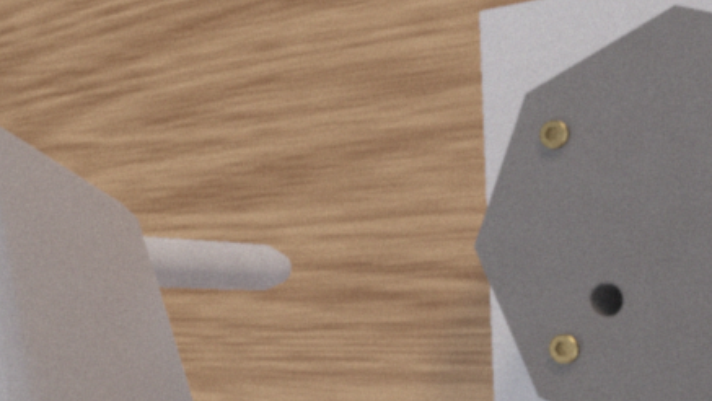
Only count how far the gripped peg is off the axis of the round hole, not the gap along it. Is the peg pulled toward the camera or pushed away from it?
pushed
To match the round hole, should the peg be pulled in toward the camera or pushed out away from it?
Pulled in
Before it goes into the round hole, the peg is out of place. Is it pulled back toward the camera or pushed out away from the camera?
Pushed out
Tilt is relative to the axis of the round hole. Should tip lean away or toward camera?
away
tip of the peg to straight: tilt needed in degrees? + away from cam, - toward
+3°
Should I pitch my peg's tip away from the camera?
Yes.
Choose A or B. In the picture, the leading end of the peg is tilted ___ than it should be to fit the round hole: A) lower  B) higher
B
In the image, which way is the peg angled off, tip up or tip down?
Tip up
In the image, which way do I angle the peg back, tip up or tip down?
Tip down
